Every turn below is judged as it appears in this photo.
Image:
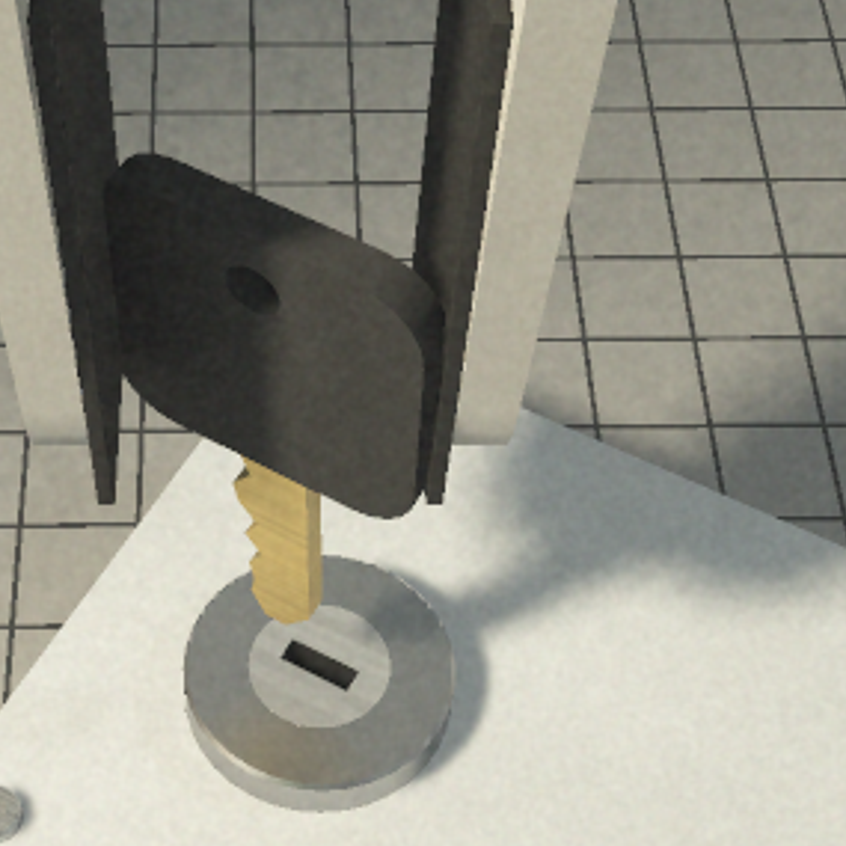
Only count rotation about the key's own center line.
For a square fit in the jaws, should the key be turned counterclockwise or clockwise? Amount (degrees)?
31° counterclockwise
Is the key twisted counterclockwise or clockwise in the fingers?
Clockwise
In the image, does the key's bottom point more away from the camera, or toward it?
Away
